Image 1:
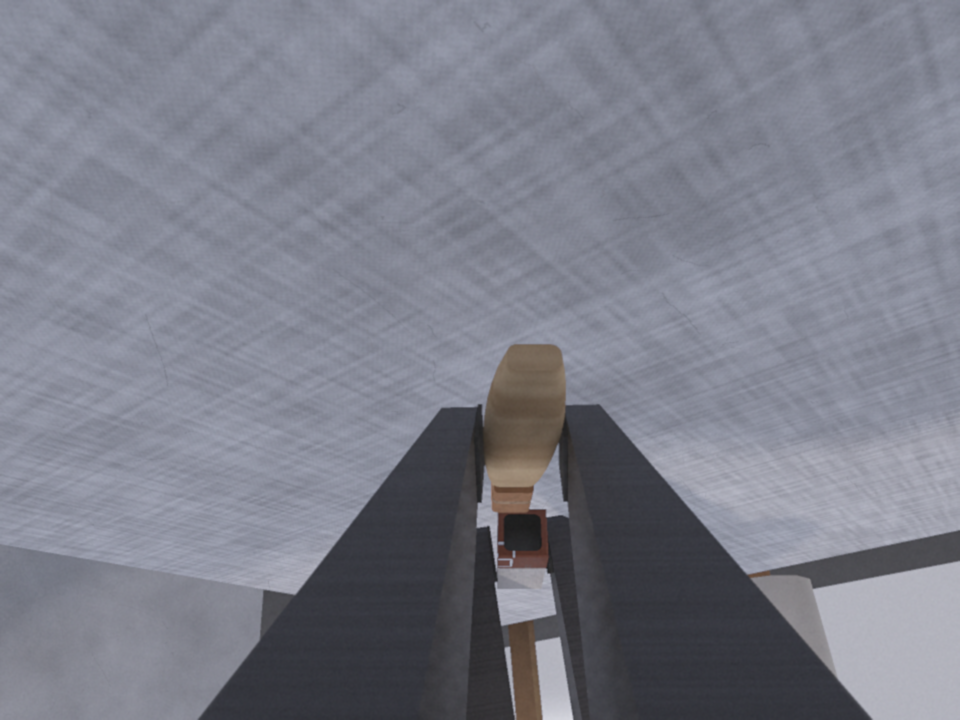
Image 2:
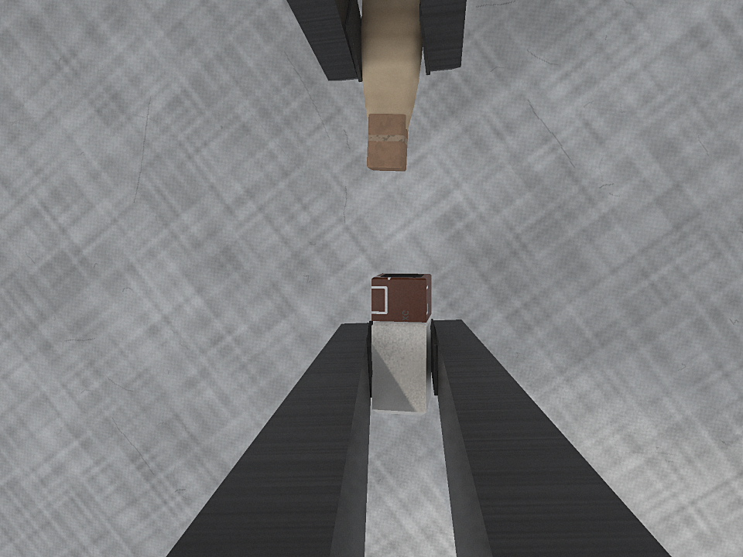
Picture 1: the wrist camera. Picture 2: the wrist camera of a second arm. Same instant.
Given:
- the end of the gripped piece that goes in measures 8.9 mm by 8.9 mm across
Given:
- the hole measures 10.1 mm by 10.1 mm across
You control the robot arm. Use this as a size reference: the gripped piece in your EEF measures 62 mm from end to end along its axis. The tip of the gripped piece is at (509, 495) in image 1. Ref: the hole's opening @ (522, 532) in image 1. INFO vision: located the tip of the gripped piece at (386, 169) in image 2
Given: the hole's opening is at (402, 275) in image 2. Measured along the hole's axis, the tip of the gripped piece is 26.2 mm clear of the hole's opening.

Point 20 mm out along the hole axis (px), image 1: (525, 505)
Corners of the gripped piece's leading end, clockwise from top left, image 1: (491, 478), (526, 478), (528, 512), (492, 512)
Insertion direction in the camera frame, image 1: [0.01, 0.53, 0.85]
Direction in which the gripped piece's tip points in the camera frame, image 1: [-0.03, 0.53, 0.85]
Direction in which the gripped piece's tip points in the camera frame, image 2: [-0.04, 0.99, 0.10]
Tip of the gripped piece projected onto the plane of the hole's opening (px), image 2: (387, 275)
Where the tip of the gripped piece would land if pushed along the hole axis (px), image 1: (507, 531)

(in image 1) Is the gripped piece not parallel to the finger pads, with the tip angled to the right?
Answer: No

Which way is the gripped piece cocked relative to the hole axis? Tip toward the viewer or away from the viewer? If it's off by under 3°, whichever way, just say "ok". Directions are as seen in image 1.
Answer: ok

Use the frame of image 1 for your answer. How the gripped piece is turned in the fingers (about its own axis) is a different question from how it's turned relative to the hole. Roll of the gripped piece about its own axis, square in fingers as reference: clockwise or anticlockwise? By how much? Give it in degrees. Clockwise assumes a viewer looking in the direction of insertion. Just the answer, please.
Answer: Anticlockwise, 1°

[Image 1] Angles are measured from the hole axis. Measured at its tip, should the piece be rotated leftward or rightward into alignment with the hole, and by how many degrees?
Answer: Rightward, 3°

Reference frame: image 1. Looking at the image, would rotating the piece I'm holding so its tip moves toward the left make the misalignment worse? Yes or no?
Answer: Yes
